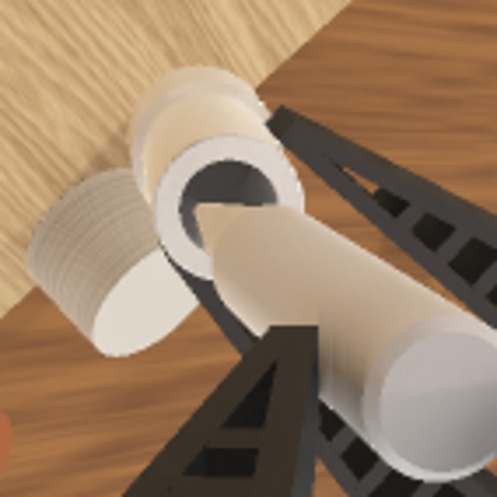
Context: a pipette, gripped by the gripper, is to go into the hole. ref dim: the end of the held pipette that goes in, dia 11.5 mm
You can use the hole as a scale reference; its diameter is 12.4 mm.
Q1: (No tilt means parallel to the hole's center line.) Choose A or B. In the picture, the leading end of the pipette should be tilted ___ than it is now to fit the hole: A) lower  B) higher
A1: B
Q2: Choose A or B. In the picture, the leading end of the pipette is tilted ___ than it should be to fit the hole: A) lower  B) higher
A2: A
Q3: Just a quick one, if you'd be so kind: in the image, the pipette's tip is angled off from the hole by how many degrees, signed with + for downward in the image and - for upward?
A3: +3°
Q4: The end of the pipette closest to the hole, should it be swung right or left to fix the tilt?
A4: It should be swung right.
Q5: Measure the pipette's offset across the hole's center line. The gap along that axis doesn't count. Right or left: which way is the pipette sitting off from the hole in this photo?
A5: left
